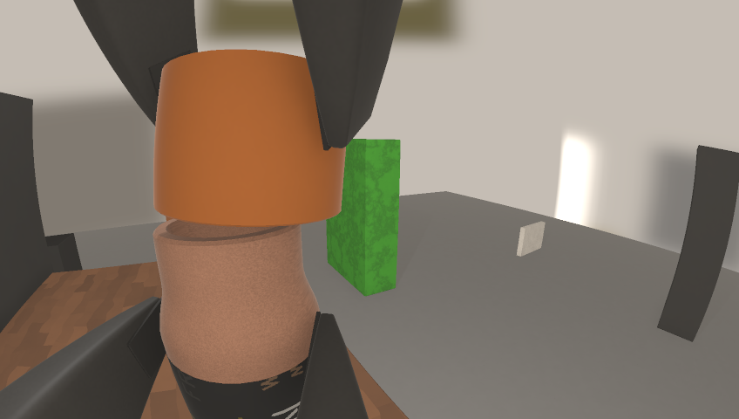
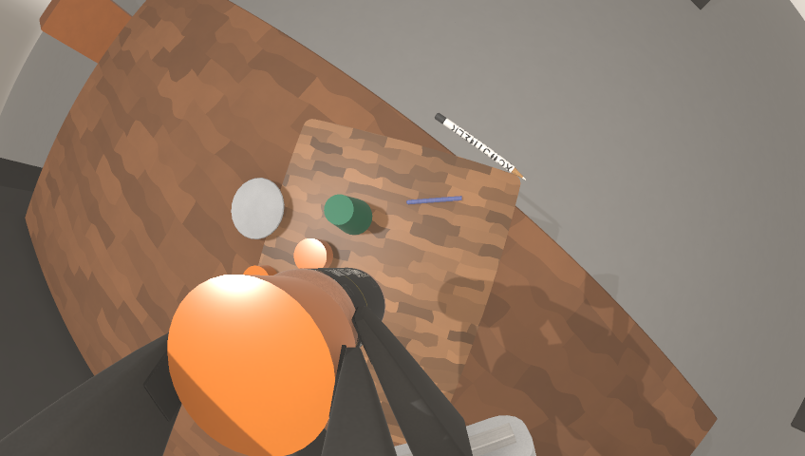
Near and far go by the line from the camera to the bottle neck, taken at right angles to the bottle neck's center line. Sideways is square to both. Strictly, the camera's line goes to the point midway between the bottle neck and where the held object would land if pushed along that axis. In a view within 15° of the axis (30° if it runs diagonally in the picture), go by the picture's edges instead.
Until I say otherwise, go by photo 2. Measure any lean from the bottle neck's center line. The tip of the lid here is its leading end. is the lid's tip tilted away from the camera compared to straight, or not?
yes
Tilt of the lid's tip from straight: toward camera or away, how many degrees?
Away, 5.0°
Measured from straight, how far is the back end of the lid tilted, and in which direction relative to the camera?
5.0°, toward the camera
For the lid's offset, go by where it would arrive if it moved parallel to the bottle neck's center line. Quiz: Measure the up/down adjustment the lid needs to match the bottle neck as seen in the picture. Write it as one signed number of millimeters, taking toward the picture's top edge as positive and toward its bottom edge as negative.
+4 mm
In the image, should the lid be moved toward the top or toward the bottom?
Top
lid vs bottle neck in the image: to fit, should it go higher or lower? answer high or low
high
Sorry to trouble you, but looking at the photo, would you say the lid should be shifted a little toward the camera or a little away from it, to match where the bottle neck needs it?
away
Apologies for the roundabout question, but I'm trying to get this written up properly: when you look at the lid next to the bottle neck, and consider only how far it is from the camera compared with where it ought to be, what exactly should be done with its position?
Move it farther from the camera
